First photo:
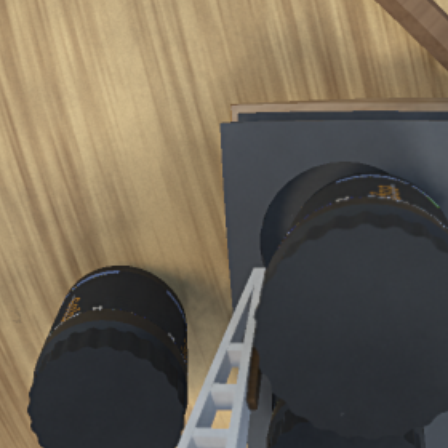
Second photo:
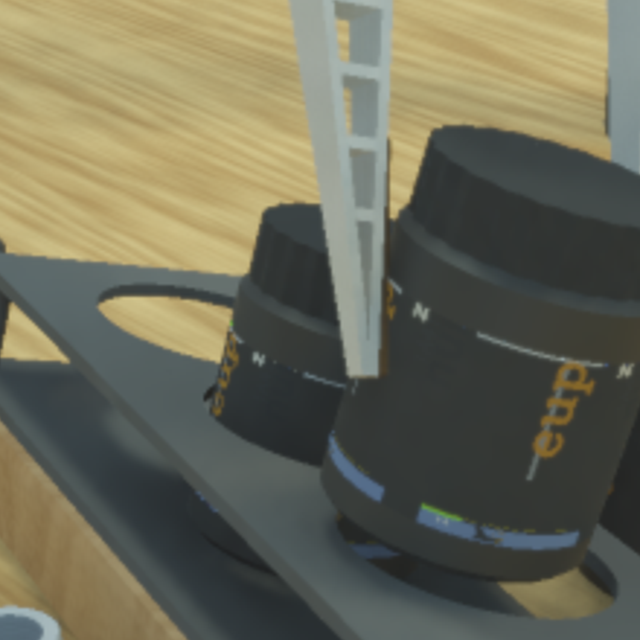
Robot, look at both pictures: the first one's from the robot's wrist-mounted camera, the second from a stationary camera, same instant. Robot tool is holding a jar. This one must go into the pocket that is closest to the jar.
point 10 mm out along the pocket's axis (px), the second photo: (493, 499)
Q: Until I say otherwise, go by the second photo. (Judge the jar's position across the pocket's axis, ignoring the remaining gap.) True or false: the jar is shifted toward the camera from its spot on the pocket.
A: True
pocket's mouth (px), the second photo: (478, 551)
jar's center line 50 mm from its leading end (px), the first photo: (369, 315)
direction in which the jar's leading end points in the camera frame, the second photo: [-0.28, 0.88, 0.38]
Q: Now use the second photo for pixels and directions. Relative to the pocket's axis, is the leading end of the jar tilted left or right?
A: left
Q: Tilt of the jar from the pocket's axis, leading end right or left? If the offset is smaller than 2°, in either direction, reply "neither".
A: left
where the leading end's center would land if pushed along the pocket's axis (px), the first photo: (370, 247)
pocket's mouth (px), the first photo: (345, 246)
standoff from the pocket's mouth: 6.0 mm
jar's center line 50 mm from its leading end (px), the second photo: (539, 250)
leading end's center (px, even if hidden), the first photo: (370, 253)
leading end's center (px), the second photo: (450, 519)
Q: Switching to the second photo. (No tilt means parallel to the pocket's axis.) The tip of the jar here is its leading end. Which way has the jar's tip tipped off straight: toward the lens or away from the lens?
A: Away from the lens, by 3°.
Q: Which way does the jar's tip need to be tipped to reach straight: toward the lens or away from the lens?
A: Toward the lens, by 3°.
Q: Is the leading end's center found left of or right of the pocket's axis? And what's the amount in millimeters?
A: left, 6.1 mm
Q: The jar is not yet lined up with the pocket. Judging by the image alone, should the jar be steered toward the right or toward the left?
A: Toward the right
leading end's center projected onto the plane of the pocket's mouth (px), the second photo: (441, 550)
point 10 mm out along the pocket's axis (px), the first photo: (343, 257)
